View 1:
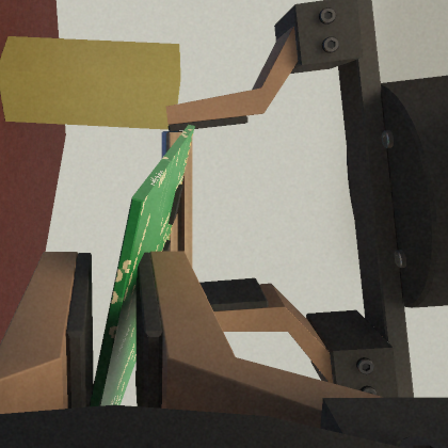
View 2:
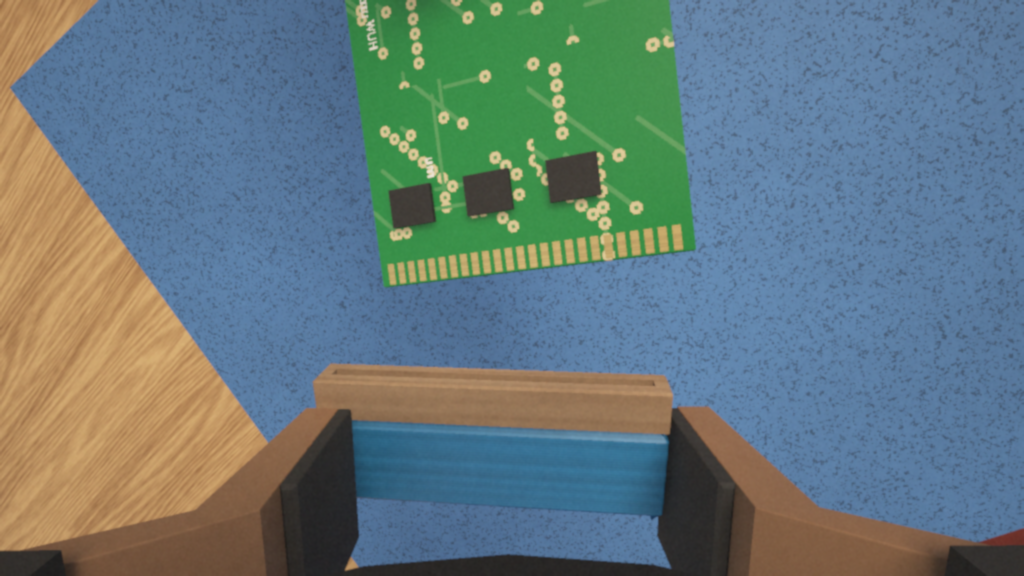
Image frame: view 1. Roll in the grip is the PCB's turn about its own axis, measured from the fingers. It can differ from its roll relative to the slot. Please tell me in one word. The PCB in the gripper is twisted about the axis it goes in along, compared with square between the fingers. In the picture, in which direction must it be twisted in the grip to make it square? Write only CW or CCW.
CCW
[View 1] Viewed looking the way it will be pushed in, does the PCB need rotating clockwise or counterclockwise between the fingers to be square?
counterclockwise
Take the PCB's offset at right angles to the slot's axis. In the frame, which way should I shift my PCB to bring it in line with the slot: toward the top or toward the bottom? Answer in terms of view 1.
bottom
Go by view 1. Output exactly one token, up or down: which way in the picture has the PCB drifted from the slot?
up
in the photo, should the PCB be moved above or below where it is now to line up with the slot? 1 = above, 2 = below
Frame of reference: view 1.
2
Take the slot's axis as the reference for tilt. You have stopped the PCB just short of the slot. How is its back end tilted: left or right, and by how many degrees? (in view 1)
Left, 14°
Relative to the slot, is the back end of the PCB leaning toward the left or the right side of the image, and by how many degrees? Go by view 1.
Toward the left side, 14 degrees
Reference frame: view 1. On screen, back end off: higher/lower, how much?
Lower, 8°
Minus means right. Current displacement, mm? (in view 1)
5.0 mm
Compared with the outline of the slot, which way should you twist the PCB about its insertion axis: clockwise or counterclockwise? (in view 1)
Twist it counterclockwise.
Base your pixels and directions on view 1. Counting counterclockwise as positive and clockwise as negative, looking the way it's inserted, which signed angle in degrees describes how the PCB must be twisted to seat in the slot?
12°
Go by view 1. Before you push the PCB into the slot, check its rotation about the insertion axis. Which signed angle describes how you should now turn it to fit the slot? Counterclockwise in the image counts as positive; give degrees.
+12°
